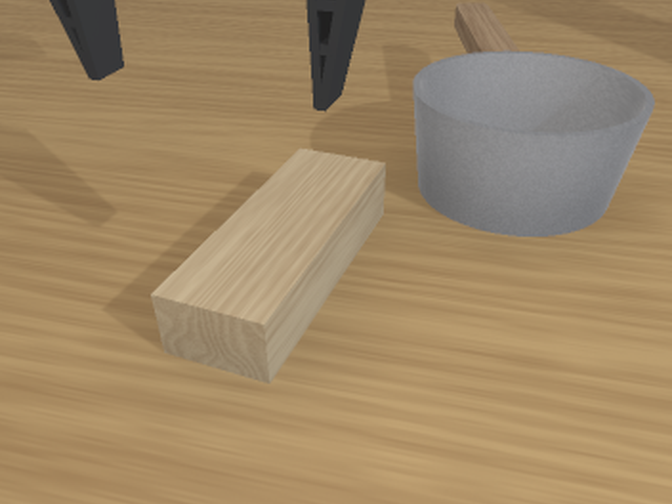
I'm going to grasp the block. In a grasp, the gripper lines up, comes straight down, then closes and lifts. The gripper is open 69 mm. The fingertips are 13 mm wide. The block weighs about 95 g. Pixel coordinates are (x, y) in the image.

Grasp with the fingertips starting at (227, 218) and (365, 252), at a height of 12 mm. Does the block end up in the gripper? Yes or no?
Yes
